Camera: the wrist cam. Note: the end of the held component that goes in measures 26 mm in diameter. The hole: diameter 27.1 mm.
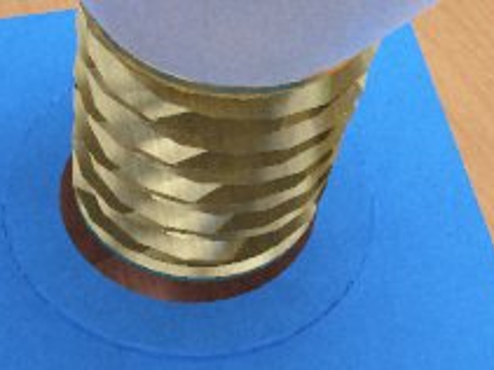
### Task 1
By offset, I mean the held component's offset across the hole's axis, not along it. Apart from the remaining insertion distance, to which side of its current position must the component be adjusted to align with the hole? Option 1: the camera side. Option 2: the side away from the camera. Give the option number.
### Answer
2

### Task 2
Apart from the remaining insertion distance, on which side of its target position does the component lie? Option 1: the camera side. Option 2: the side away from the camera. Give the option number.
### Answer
1

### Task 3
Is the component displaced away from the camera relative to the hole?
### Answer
No
